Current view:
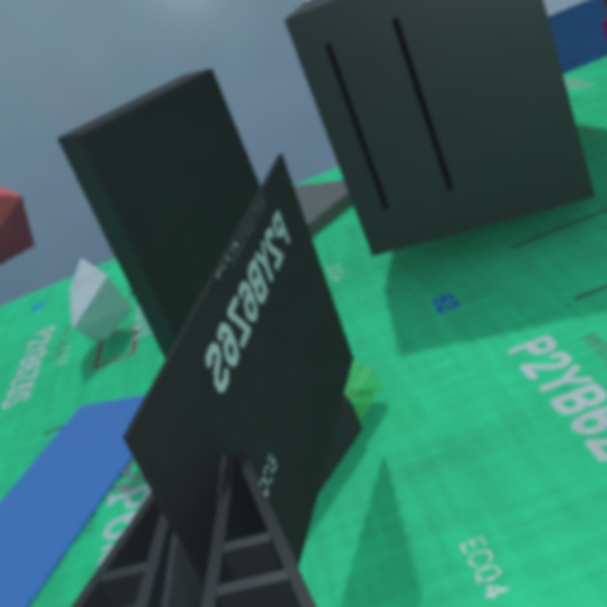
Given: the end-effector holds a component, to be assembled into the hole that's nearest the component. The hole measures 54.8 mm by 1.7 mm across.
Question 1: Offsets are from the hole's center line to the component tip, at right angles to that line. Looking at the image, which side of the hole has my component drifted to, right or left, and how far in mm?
Right, 4.0 mm
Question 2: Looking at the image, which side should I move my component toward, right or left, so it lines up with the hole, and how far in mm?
Left, 4.0 mm
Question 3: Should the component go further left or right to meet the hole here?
left
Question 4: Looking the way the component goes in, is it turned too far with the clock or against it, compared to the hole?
With it
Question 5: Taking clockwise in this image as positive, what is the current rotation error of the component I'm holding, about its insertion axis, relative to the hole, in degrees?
+4°
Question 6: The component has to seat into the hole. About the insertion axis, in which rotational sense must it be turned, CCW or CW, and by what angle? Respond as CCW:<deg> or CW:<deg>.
CCW:4
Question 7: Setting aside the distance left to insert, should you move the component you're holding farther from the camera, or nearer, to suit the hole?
Nearer
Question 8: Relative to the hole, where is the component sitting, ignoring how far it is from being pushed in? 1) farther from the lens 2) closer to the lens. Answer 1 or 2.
1
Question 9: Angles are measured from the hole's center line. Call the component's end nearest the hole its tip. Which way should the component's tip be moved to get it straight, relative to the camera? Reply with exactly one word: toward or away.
away
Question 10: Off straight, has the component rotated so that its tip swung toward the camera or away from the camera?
Toward the camera
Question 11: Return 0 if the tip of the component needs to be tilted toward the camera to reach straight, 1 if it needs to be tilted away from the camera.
1
